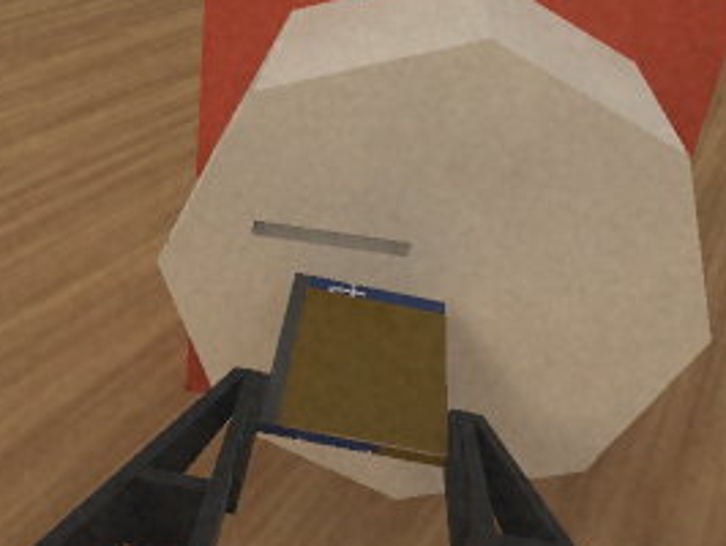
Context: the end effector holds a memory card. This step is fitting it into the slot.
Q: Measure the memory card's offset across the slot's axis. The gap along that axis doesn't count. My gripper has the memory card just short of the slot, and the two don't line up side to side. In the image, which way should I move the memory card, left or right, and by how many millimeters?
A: Left, 7 mm

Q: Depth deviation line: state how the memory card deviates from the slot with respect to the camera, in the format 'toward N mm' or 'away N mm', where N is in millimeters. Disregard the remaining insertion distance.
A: away 7 mm

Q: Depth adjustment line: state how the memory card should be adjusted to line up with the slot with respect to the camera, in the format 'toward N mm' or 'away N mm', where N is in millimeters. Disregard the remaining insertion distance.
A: toward 7 mm

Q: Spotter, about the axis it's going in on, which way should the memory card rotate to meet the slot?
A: Counterclockwise

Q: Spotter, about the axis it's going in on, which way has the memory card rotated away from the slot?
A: Clockwise

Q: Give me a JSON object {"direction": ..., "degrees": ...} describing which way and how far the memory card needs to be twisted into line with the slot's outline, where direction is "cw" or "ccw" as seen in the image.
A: {"direction": "ccw", "degrees": 4.0}
